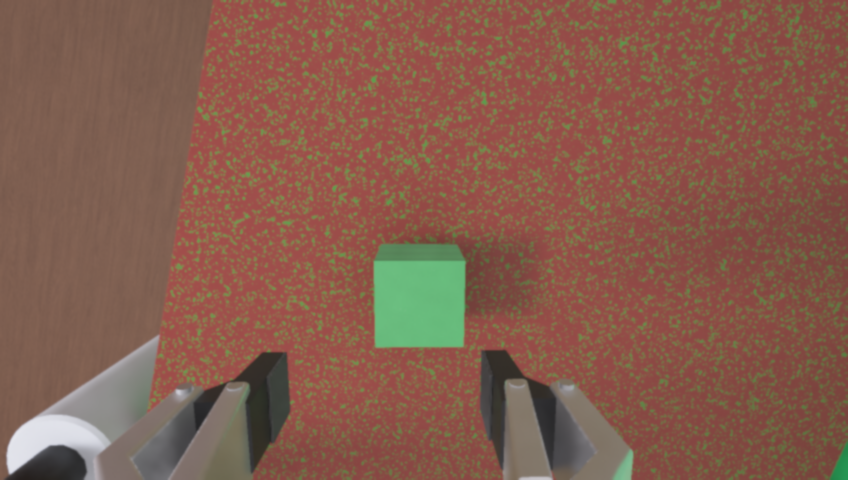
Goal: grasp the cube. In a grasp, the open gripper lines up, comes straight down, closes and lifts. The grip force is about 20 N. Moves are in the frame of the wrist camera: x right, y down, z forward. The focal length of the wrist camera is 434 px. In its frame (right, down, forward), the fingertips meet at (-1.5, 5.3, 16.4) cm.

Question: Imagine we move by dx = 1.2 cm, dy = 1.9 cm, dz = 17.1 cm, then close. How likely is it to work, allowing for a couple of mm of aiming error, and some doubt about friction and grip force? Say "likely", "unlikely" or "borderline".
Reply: likely

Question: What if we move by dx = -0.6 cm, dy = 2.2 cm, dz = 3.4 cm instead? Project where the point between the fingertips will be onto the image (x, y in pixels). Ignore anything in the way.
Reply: (378, 405)

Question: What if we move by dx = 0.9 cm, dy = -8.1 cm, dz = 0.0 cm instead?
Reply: (409, 166)
